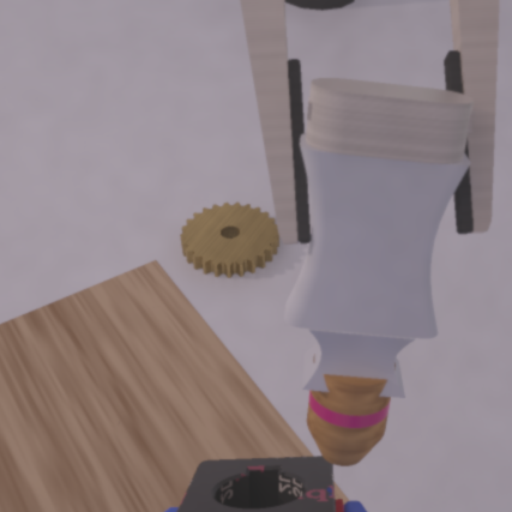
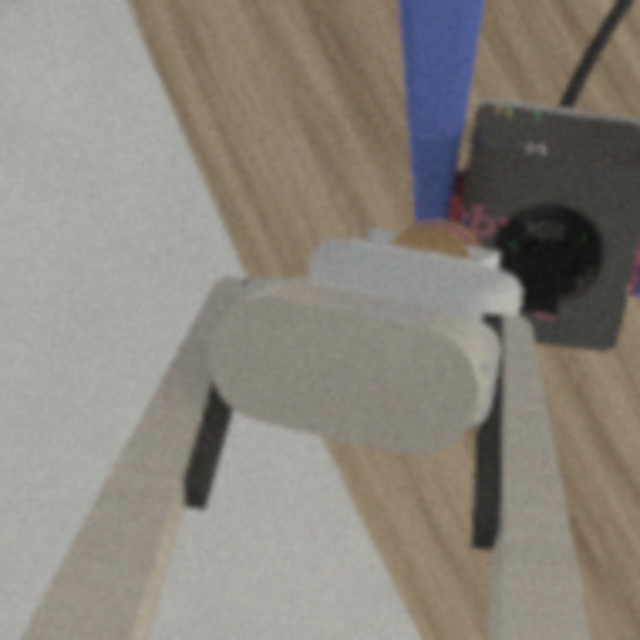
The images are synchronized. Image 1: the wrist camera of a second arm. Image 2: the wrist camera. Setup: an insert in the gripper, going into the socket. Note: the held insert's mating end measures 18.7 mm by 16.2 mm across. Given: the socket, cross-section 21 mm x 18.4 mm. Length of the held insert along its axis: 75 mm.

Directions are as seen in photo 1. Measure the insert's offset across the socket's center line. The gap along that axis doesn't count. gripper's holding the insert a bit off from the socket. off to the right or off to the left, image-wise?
to the right
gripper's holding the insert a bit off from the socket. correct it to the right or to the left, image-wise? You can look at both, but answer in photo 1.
to the left
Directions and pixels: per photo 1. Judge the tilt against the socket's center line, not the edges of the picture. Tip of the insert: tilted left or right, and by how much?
Left by 6°
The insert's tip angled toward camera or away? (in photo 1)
away
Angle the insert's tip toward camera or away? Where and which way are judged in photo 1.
toward
